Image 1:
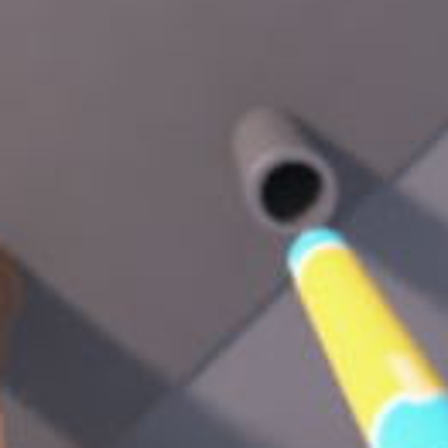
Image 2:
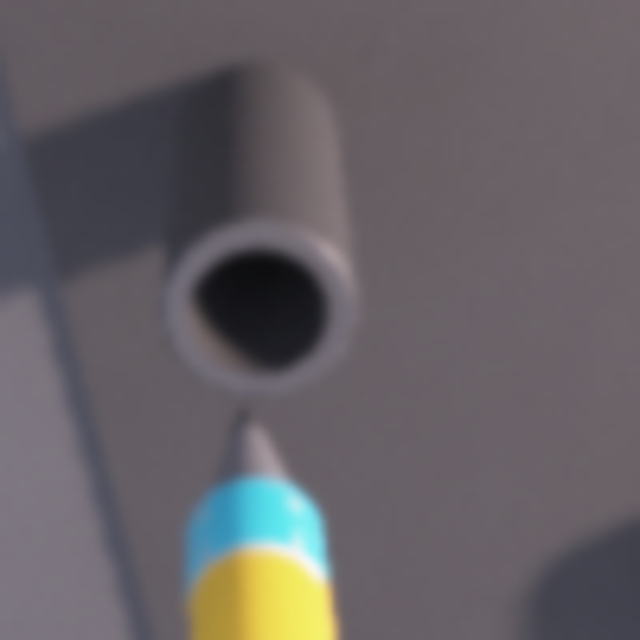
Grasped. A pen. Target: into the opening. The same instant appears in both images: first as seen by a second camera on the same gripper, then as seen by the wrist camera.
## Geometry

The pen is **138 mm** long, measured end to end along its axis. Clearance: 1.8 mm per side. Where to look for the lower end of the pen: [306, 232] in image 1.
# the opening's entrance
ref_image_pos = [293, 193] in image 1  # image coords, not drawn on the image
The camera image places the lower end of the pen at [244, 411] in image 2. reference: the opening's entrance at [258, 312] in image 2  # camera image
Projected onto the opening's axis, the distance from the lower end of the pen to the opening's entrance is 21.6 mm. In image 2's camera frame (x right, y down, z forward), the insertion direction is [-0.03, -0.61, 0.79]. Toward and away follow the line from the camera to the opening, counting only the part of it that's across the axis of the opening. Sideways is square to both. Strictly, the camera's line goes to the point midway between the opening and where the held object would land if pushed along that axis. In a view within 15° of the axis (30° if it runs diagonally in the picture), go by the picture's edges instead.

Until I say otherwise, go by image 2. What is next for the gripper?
Move the pen 1.3 mm right. Then guide it straight in.
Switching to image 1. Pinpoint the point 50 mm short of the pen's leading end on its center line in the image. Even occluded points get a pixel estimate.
[356, 322]
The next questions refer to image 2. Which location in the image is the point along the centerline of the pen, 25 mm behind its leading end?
[256, 581]
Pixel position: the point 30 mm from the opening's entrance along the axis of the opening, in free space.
[261, 472]
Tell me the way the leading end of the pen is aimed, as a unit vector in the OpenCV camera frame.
[-0.06, -0.63, 0.78]
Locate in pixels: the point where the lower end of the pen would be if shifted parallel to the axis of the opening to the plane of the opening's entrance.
[244, 302]
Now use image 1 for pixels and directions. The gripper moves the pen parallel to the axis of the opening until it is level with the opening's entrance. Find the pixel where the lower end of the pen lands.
[292, 201]
